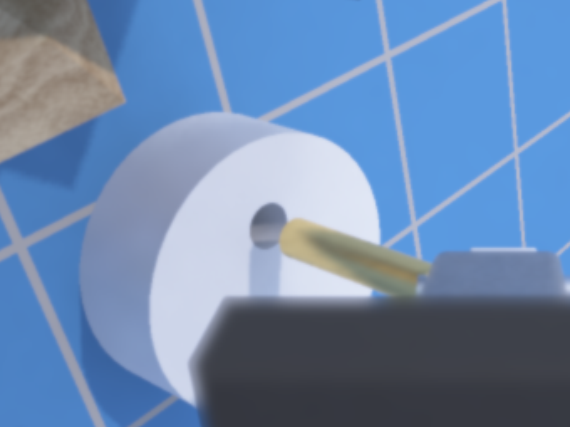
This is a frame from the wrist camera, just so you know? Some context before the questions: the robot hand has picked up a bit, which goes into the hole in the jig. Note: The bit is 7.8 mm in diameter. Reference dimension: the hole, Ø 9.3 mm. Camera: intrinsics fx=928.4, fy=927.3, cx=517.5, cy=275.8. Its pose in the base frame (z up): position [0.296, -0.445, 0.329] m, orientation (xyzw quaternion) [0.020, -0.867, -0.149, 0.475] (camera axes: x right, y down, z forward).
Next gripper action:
It's lined up and straight, so slide it straight in.

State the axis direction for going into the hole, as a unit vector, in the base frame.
[0.00, 0.00, -1.00]

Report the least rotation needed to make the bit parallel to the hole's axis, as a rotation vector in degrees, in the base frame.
[0, 0, 0]

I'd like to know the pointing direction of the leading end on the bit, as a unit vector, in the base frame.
[0.00, 0.00, -1.00]

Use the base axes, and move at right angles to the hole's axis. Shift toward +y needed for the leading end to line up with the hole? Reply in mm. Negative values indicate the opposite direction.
-0.1

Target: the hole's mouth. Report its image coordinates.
(268, 226)

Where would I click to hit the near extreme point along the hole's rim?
(251, 219)

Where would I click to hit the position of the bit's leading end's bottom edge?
(286, 252)

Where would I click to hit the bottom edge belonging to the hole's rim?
(260, 248)

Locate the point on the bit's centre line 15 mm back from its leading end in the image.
(351, 258)

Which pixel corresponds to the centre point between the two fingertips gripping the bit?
(503, 303)

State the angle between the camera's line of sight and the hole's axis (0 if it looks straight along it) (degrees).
45

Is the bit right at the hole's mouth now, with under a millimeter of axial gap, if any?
no

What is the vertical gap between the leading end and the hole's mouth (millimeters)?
7.1

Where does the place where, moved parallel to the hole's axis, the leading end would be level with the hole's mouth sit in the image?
(266, 227)

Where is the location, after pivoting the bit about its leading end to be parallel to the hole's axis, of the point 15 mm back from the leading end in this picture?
(351, 258)
